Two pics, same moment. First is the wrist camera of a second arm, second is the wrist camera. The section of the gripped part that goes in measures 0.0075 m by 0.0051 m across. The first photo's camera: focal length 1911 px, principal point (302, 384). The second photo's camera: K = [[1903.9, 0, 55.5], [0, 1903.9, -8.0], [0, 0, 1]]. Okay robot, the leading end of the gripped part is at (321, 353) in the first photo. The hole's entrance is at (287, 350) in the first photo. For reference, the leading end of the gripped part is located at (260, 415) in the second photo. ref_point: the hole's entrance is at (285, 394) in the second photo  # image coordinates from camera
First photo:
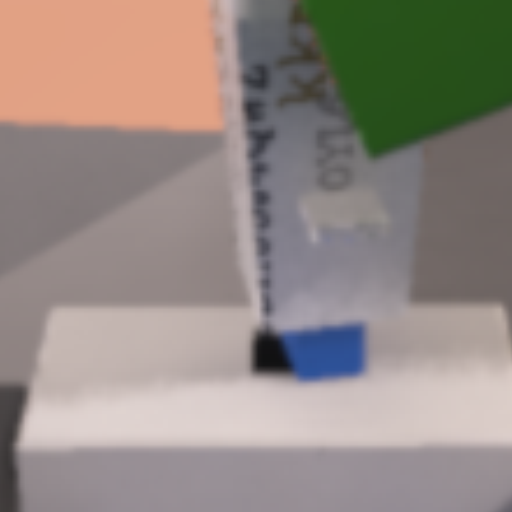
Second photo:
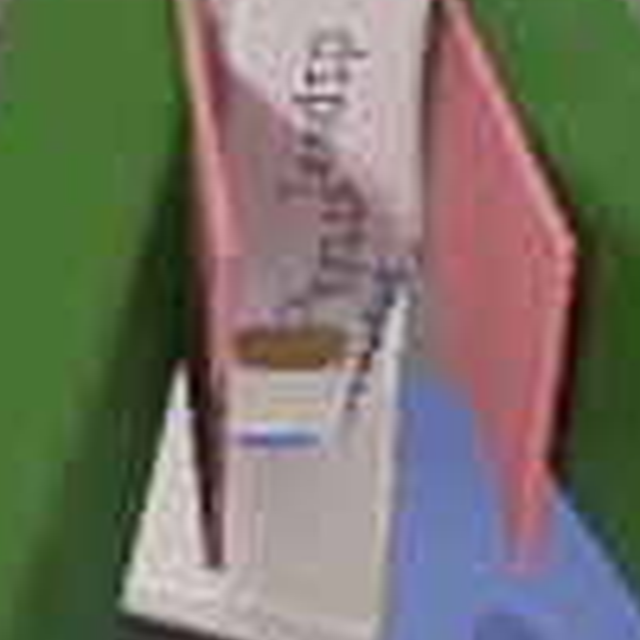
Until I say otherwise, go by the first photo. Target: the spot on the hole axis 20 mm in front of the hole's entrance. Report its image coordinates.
(285, 101)

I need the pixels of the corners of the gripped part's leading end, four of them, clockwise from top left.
(279, 332), (344, 324), (365, 376), (298, 384)

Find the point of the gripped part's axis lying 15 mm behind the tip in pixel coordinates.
(319, 176)

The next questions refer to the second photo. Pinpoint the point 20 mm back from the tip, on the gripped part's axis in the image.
(283, 252)

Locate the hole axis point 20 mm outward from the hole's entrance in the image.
(337, 238)

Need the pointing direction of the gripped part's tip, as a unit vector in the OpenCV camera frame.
[0.00, 0.70, 0.71]

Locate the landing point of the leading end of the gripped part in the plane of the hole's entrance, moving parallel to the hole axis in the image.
(259, 419)

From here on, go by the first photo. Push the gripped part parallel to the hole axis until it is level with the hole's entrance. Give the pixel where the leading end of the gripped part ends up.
(321, 360)

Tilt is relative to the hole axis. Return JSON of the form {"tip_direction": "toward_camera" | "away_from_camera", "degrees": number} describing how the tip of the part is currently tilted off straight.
{"tip_direction": "away_from_camera", "degrees": 5}

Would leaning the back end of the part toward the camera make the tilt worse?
Yes

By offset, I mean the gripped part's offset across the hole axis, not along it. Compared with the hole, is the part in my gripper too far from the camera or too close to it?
It's too close to the camera.

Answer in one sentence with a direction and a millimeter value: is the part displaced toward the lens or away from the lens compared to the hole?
It is displaced 2 mm toward the lens.

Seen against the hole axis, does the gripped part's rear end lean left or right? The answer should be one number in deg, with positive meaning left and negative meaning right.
1

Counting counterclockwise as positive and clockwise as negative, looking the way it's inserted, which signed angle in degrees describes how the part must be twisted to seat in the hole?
-11°

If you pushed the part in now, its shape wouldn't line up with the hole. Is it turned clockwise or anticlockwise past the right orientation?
It's turned anticlockwise past it.

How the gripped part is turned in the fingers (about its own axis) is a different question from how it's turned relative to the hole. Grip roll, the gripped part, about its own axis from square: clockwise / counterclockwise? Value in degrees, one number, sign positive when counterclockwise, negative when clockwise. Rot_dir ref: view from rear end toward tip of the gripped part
0
